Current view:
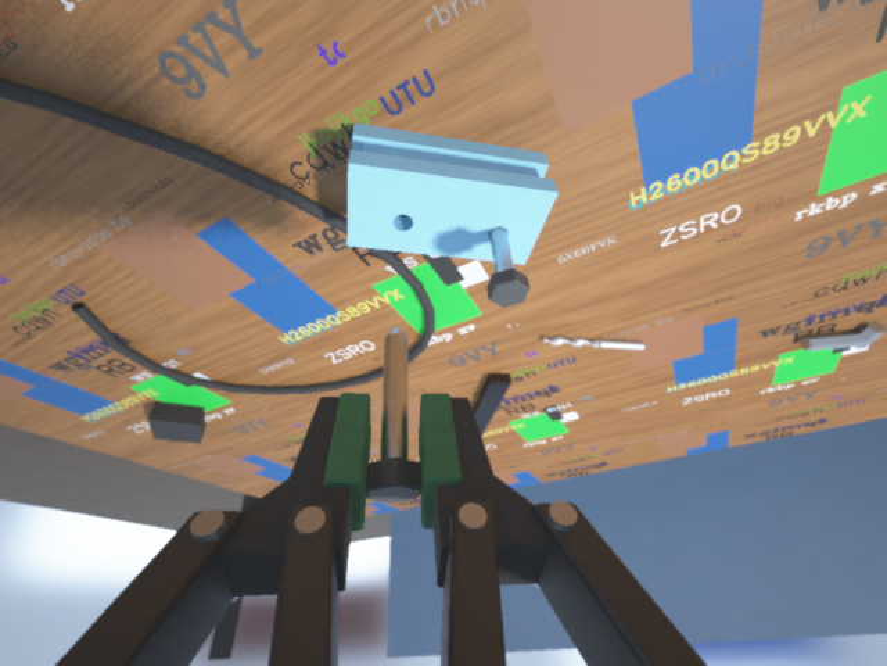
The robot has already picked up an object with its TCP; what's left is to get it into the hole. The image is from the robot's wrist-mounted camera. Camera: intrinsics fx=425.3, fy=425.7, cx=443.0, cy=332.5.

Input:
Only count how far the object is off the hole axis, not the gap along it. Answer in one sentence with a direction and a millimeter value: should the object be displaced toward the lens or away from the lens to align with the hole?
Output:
It should be displaced 0.9 mm away from the lens.
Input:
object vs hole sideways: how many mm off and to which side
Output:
1.4 mm, left
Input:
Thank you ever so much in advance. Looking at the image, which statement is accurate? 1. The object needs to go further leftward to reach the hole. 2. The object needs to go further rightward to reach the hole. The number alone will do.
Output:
2
